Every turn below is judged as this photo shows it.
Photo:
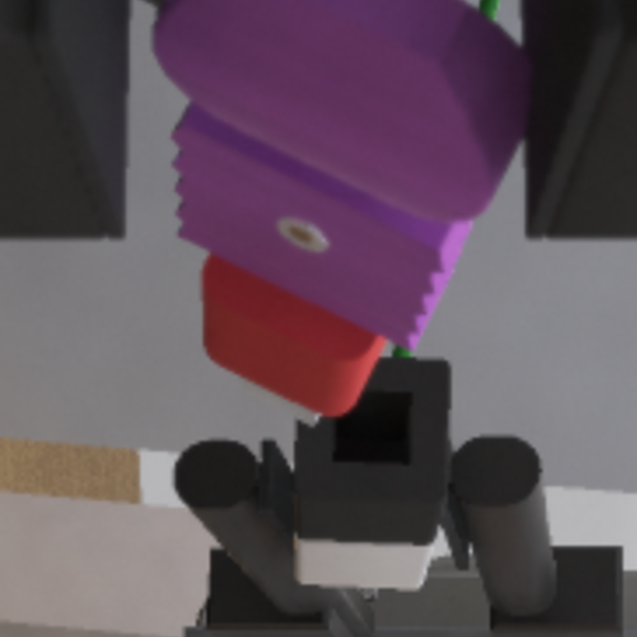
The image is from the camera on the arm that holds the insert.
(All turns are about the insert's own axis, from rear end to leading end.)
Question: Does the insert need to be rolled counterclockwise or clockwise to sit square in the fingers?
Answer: counterclockwise
